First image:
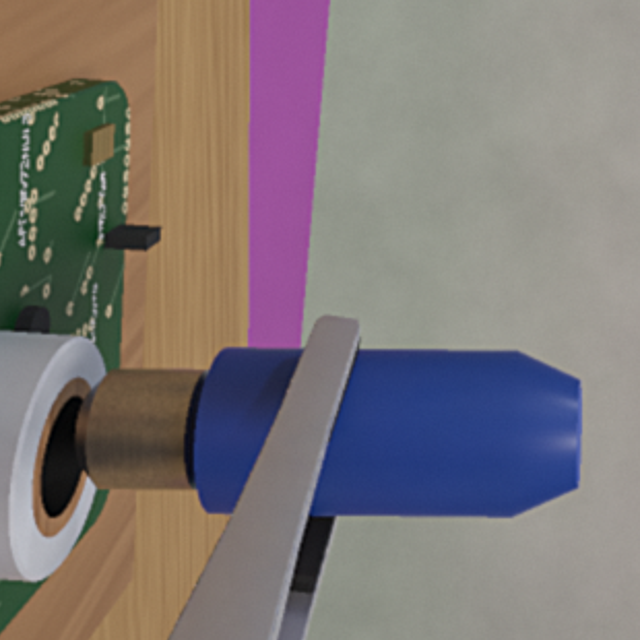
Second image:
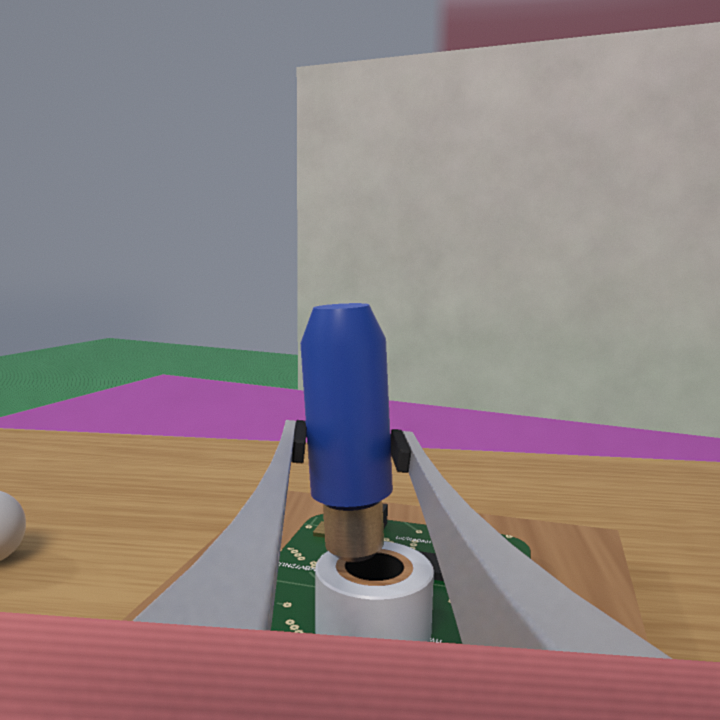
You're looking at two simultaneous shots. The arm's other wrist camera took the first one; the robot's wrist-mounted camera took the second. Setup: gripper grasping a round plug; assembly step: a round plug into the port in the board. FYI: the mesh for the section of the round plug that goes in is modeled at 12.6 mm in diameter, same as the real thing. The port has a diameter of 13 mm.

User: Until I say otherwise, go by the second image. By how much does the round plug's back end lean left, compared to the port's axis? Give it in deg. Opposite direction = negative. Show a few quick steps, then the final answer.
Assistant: Leading end at [355, 552]
50 mm back along its center line: [342, 321]
If it were straight, that would be at [358, 321]
The difference has a component of 16.4 px left
At about 4.96 px/mm, that's 16.4 / 4.96 = 3.3 mm
Its back end leans asin(3.3 / 50) = 4° that way, so its leading end points right
=> 4
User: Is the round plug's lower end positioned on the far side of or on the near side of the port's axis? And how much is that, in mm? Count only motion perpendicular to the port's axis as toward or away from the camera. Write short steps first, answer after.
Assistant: The second image: leading end at [355, 552], port at [374, 566]
The first image: leading end at [92, 427], port at [65, 455]
Let g be the gap along the axis, d the offset away from the second image's camera, and s the offset to the right in the second image
s ≈ -4.2 mm
In the second image it looks 2.8 mm out along the axis: 0.89 g + 0.46 d + 0.01 s = 2.8
In the first image it looks -3.1 mm across the axis (down is positive): -0.63 d + 0.78 s = -3.1
Solving: g = 3.3 mm, d = -0.3 mm
=> 0.3 mm to the near side
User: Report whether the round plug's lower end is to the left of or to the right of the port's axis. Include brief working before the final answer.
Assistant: Leading end at [355, 552], port at [374, 566]
Gap along the axis ≈ 3.4 mm
Pushed straight in, it lands at [355, 566]
Its miss has a component of 19.3 px left
Scale that way ≈ 4.61 px/mm
Offset = 19.3 / 4.61 = 4.2 mm
=> Left
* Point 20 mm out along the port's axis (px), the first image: [246, 468]
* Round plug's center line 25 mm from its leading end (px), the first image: [321, 430]
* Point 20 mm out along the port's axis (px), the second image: [376, 478]
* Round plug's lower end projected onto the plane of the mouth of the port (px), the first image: [61, 425]
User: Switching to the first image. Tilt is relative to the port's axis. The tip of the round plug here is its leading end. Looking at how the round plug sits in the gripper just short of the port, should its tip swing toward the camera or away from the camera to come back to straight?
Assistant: Its tip should swing 2° toward the camera.
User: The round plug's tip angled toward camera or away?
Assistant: away
